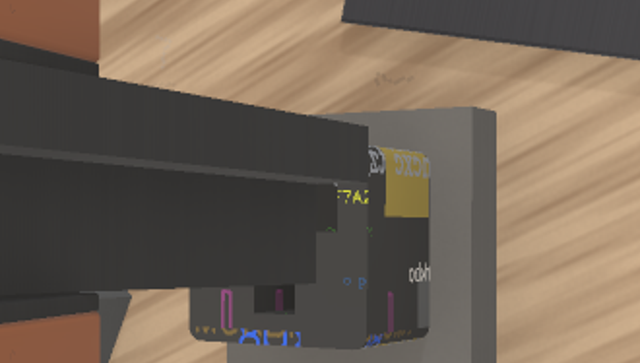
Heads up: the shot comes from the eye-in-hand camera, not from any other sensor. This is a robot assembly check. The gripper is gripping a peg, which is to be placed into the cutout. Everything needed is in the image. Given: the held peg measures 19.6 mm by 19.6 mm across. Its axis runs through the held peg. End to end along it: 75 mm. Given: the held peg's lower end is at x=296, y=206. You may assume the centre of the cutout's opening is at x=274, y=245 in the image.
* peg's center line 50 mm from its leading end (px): x=62, y=191
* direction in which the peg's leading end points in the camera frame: [0.60, 0.02, 0.80]
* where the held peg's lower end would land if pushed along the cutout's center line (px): x=390, y=210
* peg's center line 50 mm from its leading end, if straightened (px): x=62, y=197
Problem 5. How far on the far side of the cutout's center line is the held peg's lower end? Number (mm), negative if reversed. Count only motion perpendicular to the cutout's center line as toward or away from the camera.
-18.9
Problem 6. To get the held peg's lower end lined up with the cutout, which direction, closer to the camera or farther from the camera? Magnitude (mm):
farther, 18.9 mm
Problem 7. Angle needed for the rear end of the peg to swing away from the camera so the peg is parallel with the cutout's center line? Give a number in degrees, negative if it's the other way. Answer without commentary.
0
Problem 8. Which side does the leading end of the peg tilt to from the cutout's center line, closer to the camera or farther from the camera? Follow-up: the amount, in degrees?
0 degrees
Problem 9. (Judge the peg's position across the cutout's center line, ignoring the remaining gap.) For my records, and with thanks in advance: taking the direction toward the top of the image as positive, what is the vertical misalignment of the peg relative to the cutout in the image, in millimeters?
+5.6 mm
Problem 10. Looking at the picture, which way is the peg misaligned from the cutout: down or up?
Up
